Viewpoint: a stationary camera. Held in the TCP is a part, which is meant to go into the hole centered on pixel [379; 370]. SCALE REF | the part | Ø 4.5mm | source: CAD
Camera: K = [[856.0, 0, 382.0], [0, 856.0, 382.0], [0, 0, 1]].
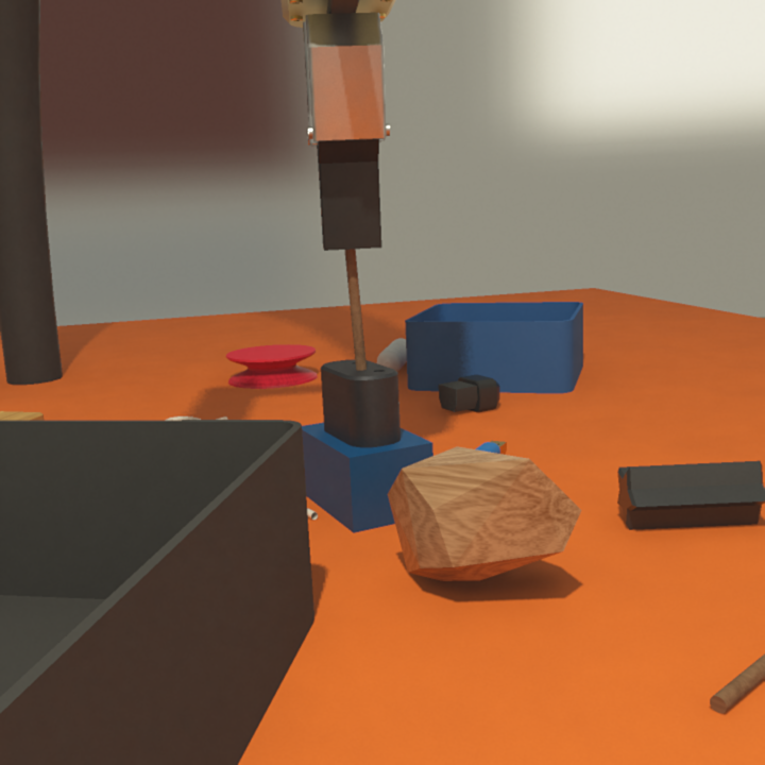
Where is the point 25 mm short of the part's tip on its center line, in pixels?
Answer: (355, 311)
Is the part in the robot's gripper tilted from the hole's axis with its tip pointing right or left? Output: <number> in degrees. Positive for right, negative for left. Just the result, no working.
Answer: 2
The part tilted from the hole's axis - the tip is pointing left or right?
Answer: right
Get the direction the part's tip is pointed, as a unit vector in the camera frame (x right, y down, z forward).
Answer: [0.09, 0.96, 0.25]
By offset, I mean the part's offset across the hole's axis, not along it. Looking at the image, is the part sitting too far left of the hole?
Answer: Yes
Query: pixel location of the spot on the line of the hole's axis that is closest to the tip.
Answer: (379, 370)
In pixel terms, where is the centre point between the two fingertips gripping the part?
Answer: (351, 247)
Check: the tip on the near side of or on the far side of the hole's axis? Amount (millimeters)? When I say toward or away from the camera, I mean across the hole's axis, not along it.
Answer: Hard to tell from this view: probably between 3.0 mm to the near side and 7.0 mm to the far side. I'd look again from closer, or from another side.
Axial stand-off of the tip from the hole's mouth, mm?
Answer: 0.3 mm
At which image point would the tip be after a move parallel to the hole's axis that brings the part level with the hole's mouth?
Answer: (361, 369)
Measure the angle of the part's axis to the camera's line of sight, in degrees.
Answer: 76
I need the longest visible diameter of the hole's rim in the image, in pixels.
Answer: 11
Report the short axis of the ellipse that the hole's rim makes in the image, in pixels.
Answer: 2
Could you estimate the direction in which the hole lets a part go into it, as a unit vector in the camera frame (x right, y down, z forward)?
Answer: [0.05, 0.98, 0.20]
